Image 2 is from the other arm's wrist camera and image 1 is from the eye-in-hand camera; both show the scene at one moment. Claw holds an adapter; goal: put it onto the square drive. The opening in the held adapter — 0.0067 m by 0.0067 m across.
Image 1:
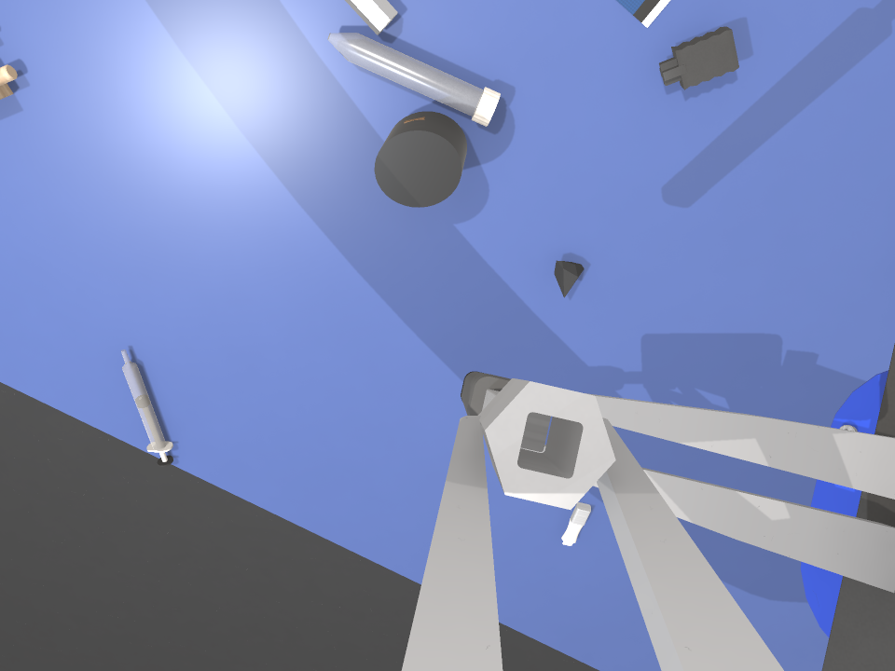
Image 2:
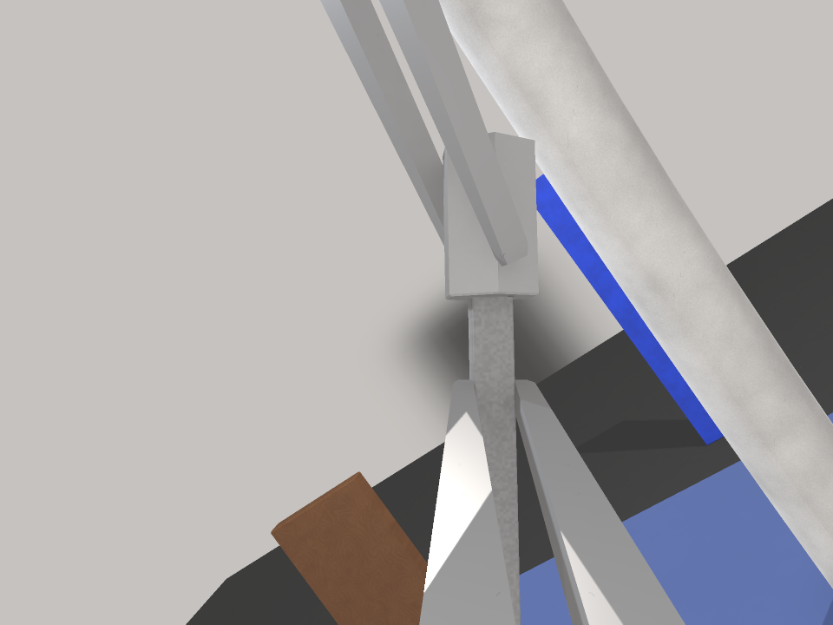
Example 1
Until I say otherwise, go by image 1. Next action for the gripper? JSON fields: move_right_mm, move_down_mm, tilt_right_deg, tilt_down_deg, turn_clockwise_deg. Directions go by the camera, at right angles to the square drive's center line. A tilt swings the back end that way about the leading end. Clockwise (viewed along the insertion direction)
{"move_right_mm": 0.0, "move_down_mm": 0.1, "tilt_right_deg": 0, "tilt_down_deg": 0, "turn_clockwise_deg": 0}
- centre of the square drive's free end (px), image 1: [527, 427]
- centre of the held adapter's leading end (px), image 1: [527, 427]
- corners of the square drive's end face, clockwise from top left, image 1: [511, 403], [551, 412], [543, 452], [502, 443]
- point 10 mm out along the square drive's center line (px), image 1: [535, 434]
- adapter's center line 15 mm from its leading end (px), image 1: [540, 437]
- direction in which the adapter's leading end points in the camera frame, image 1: [0.01, 0.05, 1.00]
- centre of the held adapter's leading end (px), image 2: [490, 297]
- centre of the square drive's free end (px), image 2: [489, 298]
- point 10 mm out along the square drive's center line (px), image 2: [488, 236]
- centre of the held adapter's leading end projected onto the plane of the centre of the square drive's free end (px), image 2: [490, 298]
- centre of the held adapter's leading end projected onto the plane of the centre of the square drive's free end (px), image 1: [527, 427]
